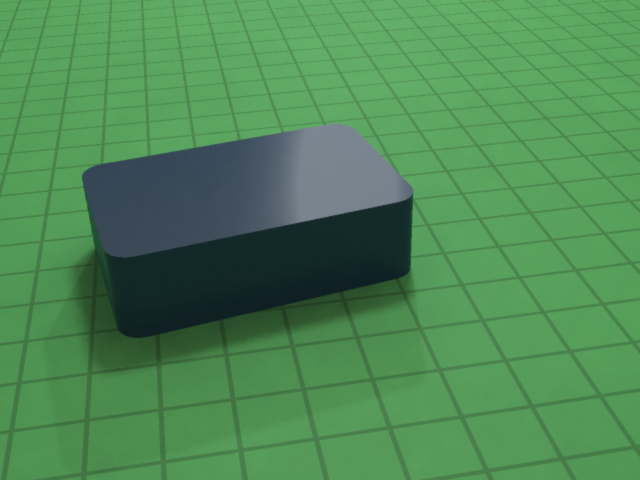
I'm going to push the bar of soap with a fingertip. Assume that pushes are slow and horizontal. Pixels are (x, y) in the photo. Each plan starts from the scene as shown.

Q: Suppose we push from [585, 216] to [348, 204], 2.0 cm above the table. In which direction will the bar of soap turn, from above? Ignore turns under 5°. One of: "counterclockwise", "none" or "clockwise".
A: none

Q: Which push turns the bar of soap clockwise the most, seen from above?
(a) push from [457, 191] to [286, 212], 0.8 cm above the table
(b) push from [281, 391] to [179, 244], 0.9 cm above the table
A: (b)

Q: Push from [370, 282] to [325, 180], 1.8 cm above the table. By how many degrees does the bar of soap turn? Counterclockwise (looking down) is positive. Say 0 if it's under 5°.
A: 36
